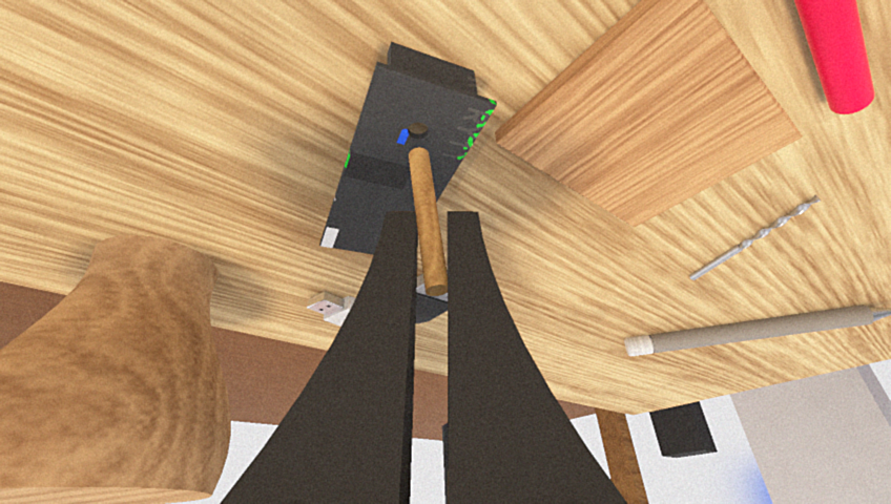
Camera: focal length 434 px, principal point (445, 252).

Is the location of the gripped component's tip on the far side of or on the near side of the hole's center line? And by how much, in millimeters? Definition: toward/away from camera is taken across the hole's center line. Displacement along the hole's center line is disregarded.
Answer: 0.9 mm to the near side
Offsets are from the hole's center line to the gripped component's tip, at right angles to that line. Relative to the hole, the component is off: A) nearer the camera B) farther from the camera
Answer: A
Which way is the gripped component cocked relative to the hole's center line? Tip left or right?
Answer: Left
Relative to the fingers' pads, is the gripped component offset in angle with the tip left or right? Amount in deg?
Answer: 8 degrees left
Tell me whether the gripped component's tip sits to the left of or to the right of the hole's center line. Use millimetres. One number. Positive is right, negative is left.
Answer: -0.1
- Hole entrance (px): (418, 130)
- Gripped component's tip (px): (418, 155)
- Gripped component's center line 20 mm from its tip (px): (428, 226)
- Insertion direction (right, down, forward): [-0.05, -0.84, 0.54]
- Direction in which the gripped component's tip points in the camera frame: [-0.13, -0.84, 0.53]
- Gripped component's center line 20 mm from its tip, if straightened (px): (420, 226)
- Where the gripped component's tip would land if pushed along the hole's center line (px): (417, 127)
